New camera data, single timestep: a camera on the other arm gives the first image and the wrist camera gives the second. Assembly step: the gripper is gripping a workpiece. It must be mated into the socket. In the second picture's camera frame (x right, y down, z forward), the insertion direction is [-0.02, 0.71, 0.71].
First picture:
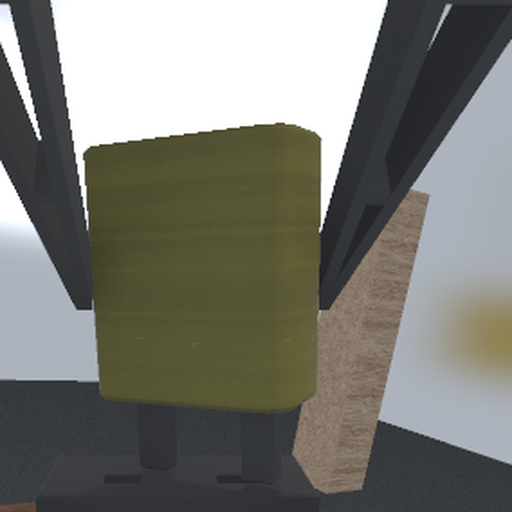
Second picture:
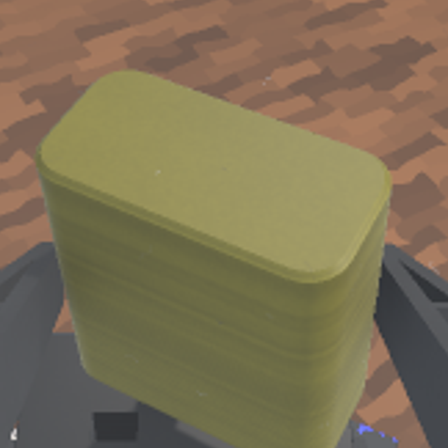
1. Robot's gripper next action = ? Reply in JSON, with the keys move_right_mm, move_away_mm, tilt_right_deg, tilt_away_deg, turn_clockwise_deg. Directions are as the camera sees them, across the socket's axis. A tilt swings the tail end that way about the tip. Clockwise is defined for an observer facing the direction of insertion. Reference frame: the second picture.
{"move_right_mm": -5.7, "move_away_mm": -0.1, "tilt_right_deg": 2, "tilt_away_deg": 1, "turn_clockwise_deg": -29}
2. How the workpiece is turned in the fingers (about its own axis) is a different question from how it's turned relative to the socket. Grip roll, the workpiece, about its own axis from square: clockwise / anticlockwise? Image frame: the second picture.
Clockwise
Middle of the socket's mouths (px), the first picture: (178, 478)
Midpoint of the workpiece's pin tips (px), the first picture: (208, 473)
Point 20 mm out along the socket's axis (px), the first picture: (178, 376)
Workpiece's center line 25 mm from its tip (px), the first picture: (204, 344)
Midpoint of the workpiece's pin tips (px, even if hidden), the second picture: (223, 422)
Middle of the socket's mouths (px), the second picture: (186, 426)
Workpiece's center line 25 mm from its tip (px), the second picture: (219, 331)
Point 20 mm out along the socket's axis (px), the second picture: (184, 353)
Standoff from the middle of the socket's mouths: 1.0 mm
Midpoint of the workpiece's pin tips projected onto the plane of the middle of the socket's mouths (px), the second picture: (223, 425)
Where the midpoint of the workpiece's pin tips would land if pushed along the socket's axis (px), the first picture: (208, 478)
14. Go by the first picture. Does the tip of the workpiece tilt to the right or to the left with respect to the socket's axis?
Right
